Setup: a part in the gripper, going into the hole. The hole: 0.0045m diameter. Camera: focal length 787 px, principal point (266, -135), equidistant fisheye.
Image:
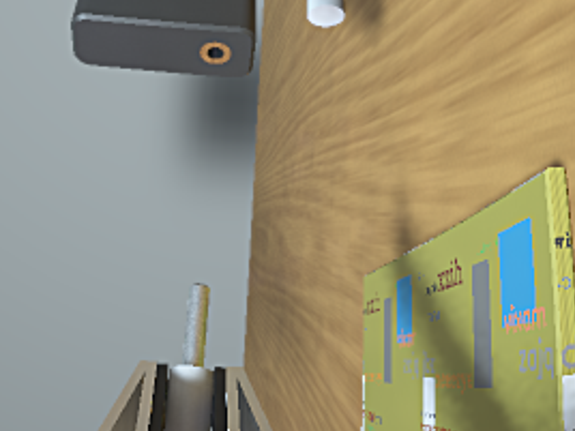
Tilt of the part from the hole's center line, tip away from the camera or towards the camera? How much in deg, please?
6 degrees towards
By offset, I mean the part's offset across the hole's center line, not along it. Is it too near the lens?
Yes
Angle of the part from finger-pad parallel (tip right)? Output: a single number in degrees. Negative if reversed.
2
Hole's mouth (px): (215, 53)
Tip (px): (199, 286)
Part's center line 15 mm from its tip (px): (193, 356)
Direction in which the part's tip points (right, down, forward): [0.04, -0.62, 0.78]
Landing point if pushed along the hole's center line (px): (215, 44)
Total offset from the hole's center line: 3.0 mm
